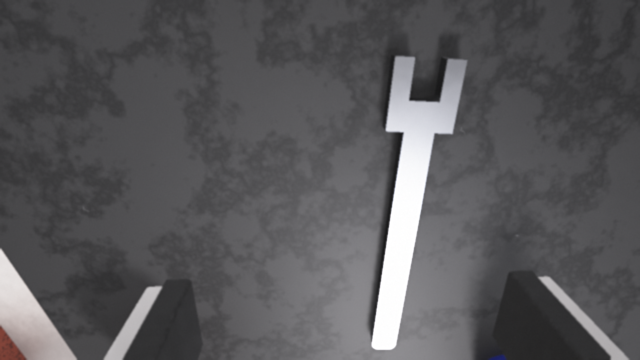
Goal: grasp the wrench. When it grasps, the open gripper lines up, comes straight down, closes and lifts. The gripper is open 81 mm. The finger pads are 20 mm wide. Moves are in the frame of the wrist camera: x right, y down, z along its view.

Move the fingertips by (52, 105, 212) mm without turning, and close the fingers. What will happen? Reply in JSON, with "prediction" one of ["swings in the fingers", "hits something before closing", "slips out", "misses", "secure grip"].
{"prediction": "swings in the fingers"}

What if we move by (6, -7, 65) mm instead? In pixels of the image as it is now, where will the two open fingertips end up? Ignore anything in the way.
(260, 243) and (439, 239)

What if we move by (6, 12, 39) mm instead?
(249, 304) and (462, 298)
